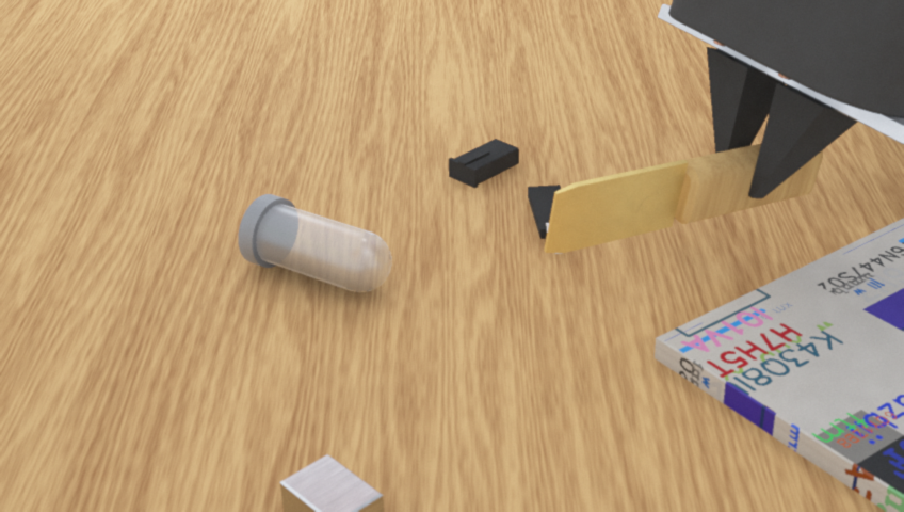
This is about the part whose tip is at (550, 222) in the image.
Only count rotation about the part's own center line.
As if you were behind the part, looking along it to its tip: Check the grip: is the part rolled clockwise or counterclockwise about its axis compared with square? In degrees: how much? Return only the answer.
6° counterclockwise
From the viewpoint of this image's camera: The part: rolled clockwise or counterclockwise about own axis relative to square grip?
Clockwise
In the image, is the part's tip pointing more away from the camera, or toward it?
Toward
